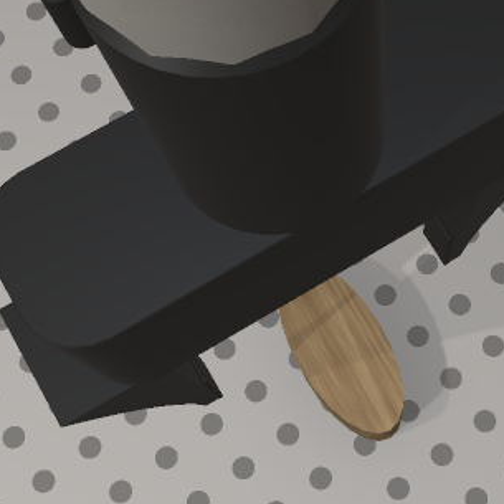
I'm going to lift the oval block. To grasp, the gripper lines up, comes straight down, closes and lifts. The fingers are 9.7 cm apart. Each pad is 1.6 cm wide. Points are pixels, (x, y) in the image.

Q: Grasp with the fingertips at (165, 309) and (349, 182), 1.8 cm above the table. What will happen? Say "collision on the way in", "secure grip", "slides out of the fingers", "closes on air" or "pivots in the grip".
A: closes on air
